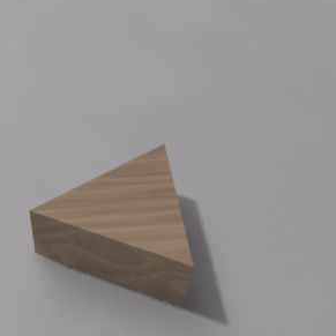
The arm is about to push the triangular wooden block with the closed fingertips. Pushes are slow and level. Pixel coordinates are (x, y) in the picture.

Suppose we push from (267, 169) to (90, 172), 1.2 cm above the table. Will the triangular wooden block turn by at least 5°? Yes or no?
Yes
